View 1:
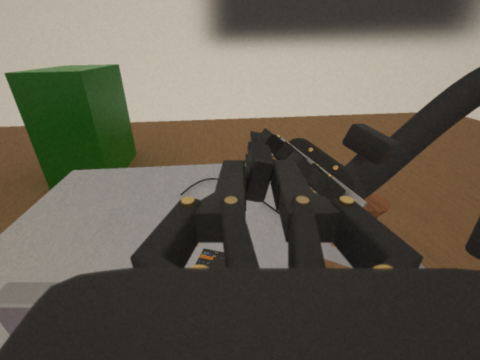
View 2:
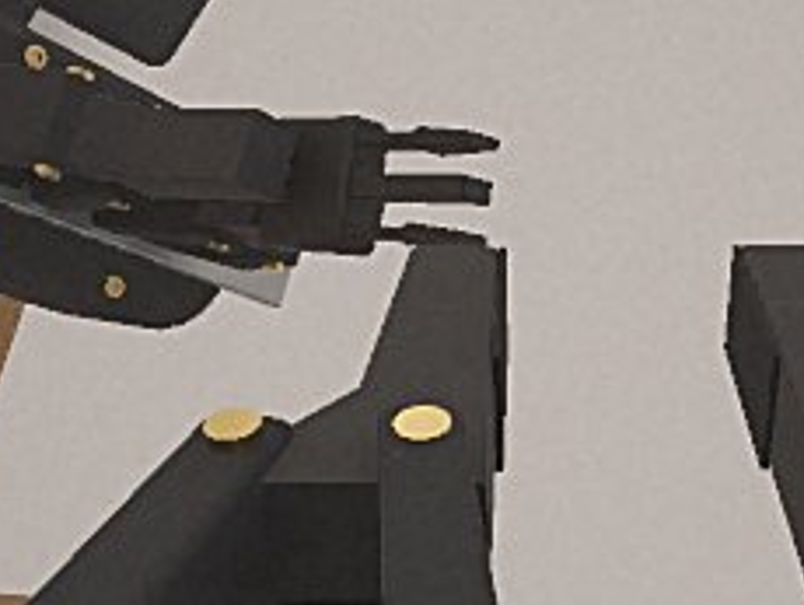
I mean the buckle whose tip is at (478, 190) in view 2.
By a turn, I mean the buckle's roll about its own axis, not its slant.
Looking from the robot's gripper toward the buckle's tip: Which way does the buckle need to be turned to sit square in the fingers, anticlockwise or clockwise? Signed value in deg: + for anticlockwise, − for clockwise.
12

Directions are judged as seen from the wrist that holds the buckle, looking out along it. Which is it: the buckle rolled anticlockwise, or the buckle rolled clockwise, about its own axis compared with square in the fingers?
Clockwise

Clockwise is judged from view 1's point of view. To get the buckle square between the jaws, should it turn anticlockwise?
Yes

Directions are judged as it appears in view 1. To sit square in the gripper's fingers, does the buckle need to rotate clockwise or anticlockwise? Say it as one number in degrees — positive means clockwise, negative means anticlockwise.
-12
